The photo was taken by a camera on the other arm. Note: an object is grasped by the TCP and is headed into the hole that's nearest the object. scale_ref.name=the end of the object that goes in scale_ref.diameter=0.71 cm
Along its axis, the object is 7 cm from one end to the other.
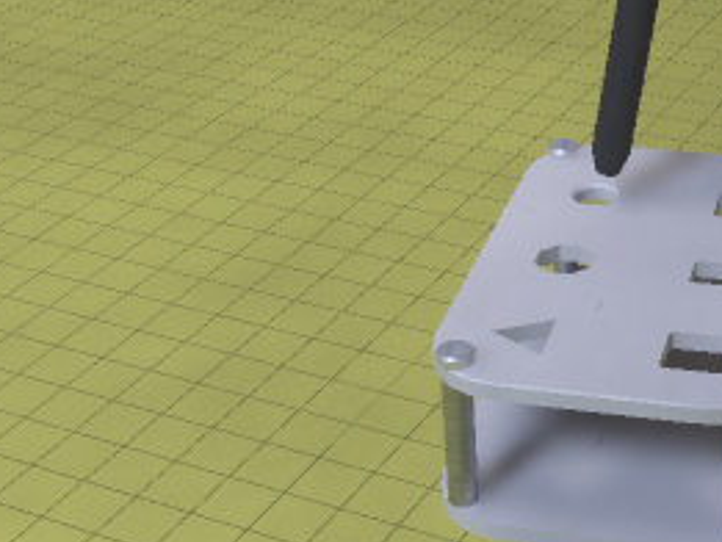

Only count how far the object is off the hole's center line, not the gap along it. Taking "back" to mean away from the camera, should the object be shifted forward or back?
back
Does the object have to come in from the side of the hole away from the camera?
No
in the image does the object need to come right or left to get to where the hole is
left
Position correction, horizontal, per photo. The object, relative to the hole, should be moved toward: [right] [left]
Left
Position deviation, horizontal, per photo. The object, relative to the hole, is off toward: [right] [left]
Right
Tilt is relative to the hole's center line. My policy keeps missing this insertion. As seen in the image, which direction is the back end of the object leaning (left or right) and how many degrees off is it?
Right, 9 degrees
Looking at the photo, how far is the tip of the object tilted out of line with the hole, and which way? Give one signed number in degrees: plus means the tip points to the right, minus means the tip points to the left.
-9°
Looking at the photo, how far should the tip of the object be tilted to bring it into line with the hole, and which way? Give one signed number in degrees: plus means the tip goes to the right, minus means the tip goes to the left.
9°
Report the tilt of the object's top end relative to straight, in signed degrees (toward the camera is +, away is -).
+4°
